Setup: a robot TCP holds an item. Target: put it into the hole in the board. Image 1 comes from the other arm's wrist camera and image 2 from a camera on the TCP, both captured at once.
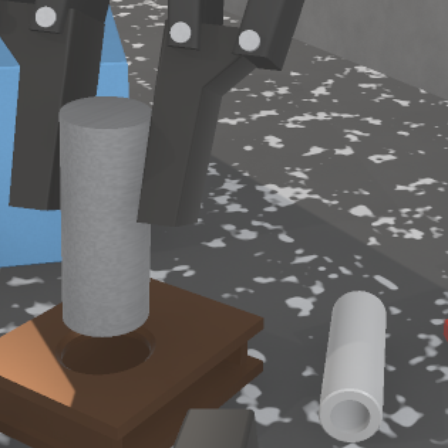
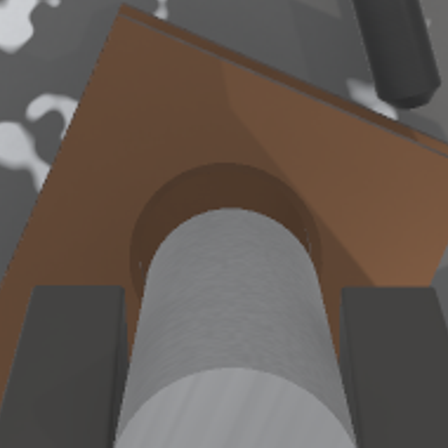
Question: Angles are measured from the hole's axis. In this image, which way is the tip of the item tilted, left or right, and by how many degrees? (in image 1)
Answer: Left, 2 degrees
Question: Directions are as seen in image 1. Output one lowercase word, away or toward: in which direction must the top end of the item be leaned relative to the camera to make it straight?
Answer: away
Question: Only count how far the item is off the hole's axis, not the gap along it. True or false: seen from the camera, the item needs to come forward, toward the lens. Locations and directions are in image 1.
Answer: True
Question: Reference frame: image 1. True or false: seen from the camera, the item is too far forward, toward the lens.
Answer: False
